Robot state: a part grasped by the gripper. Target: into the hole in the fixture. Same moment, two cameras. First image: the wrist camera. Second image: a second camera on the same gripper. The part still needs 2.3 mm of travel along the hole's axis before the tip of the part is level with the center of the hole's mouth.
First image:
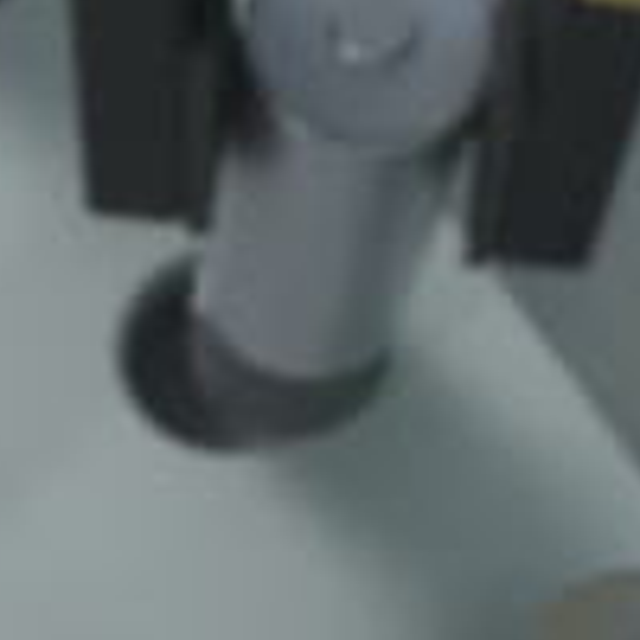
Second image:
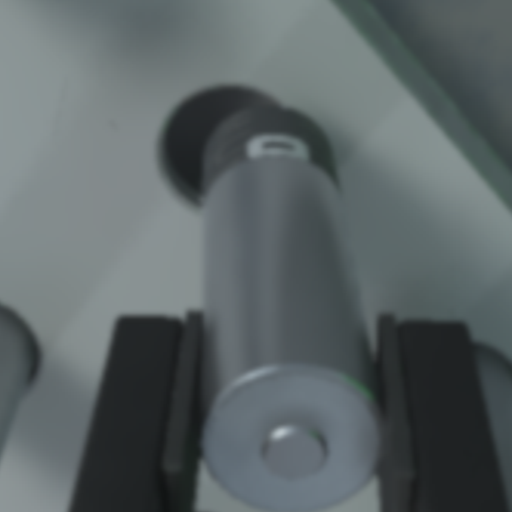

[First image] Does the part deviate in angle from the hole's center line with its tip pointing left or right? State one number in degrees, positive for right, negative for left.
-3

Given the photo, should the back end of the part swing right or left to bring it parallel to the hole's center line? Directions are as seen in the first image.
Left

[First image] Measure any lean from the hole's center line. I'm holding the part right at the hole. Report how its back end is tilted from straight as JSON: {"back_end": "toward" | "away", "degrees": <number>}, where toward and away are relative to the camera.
{"back_end": "toward", "degrees": 2}

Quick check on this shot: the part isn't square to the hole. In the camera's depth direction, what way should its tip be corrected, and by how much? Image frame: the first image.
Toward the camera, 2°

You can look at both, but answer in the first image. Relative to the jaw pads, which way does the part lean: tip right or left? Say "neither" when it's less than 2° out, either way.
Left
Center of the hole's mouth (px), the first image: [231, 349]
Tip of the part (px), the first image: [289, 344]
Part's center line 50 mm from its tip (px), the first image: [371, 30]
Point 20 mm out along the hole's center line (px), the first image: [235, 233]
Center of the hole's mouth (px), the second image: [230, 154]
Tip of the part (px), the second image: [268, 163]
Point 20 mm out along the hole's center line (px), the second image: [221, 234]
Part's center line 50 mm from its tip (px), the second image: [293, 445]
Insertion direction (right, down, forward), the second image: [0.09, -0.46, 0.88]
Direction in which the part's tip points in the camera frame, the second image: [0.03, -0.49, 0.87]
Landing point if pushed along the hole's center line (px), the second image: [268, 155]
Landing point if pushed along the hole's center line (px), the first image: [288, 356]
